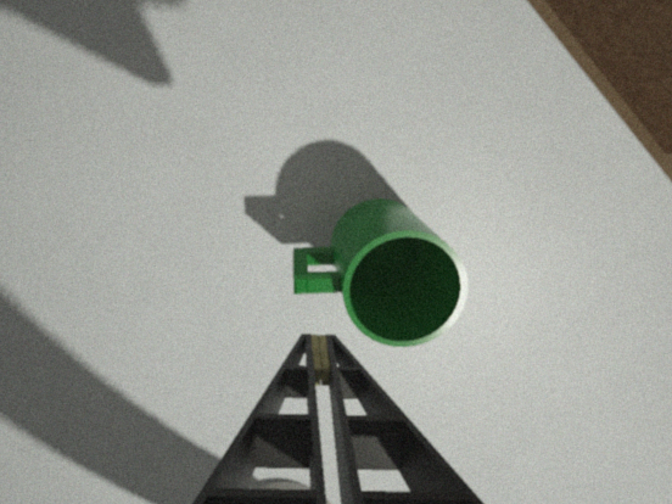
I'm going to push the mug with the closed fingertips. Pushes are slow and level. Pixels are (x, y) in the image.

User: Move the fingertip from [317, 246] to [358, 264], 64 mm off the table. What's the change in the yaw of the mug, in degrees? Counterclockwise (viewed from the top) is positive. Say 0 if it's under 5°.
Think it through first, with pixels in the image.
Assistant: In the image, it goes mostly right.
The center of mass is at [378, 261]. Projected to the push's height, it's at [385, 275].
The push's line passes through the center of mass.
Pushing right, through the center of mass, slides it with almost no turn.
Answer: 0
